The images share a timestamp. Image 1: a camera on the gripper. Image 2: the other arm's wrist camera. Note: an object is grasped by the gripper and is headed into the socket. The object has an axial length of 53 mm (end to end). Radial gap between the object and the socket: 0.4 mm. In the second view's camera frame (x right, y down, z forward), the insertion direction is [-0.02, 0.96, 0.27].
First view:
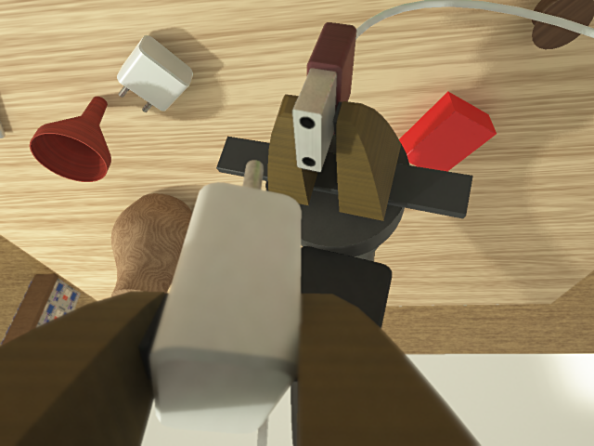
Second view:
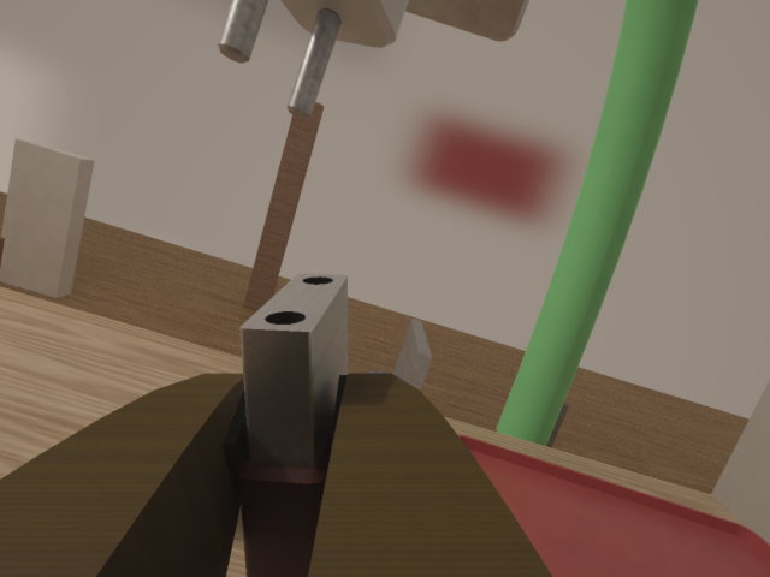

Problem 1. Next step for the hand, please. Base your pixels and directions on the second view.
Tilt the object's rear end 20° left and 9° to the near side, pivoting on its leading end. Turn it 16° counterclockwise, as seen from its rear end. Shift the object 4.0 mm right and 13.0 mm to the near side. Then guide it straight in.

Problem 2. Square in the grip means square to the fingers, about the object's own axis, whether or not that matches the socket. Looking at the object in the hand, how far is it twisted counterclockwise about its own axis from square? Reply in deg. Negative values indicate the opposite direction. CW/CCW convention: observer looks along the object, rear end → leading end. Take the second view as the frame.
-14
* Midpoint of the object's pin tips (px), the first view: (249, 193)
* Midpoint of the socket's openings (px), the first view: (308, 143)
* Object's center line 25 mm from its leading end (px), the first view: (237, 269)
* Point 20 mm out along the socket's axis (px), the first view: (289, 192)
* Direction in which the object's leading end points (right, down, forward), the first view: [0.01, -0.73, 0.68]
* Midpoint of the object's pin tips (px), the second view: (269, 89)
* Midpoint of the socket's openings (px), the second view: (303, 296)
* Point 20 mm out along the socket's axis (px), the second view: (299, 157)
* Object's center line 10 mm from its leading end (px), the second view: (289, 27)
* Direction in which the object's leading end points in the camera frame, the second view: [-0.32, 0.95, 0.04]
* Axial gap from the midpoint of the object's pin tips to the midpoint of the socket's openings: 30.1 mm
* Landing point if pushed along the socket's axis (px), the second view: (277, 276)
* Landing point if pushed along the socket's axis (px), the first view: (283, 114)

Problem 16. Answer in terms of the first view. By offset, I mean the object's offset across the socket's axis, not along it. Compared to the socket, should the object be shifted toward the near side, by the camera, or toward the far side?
Toward the far side, 8.4 mm.
